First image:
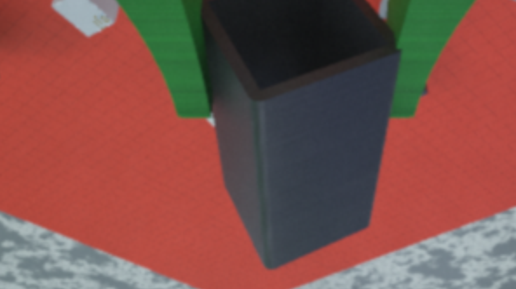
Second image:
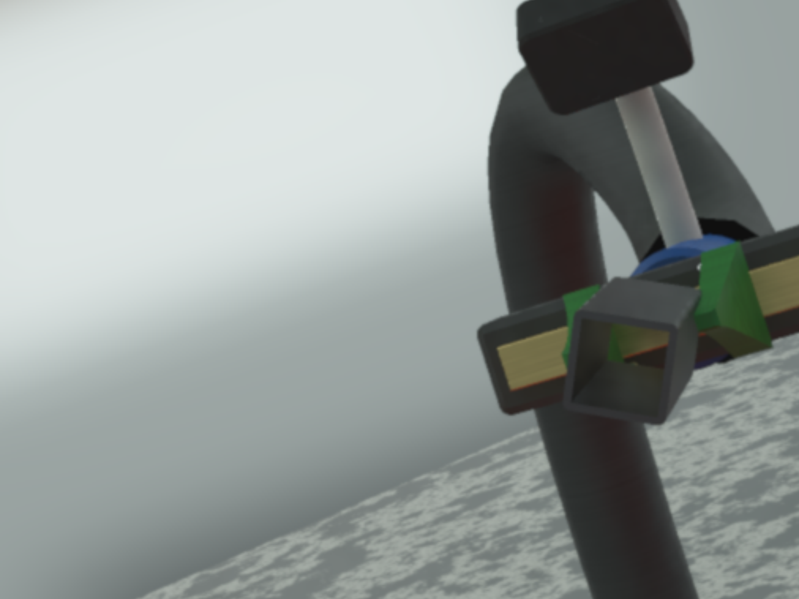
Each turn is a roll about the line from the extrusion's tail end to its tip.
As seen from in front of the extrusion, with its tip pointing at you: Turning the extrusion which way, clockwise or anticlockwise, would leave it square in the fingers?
Anticlockwise
